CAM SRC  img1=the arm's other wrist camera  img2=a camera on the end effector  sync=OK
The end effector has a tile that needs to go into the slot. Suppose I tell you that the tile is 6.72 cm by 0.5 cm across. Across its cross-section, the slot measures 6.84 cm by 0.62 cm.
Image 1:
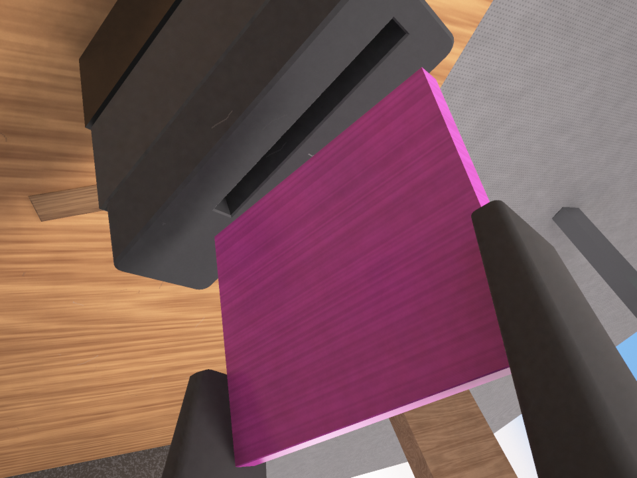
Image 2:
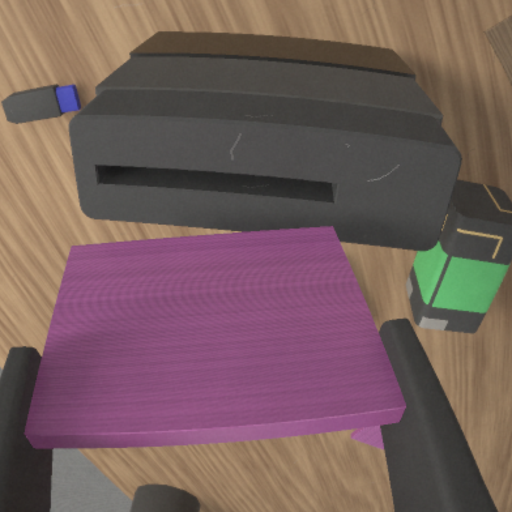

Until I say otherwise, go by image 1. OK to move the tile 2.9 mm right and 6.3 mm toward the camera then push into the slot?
No. That move goes the wrong way. Swing the tile's back end 10.8 deg right and 4.5 deg toward the camera, pivoting on its leading end. Twist it 3.6 deg clockwise, as seen from its back end. Move the tile 2.9 mm right and 6.3 mm away from the camera. Then slide it straight in.
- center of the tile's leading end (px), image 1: [308, 168]
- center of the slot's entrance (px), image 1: [302, 129]
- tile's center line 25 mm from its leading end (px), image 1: [330, 264]
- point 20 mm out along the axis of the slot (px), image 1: [328, 180]
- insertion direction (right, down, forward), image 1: [-0.33, -0.74, 0.59]
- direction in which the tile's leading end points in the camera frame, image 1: [-0.18, -0.85, 0.50]
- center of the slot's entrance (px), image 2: [213, 182]
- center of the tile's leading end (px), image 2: [202, 242]
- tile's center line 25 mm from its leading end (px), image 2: [207, 310]
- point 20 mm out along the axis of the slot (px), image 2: [202, 220]
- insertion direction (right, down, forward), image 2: [0.18, -0.62, 0.76]
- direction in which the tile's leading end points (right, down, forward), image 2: [-0.02, -0.64, 0.77]
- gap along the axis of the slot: 19.6 mm
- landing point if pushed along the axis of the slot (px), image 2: [213, 203]
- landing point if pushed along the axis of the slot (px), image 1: [283, 117]
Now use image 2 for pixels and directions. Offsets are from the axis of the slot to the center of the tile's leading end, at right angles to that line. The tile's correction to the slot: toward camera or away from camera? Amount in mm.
Toward camera, 6.7 mm.
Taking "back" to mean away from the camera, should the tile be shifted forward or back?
forward
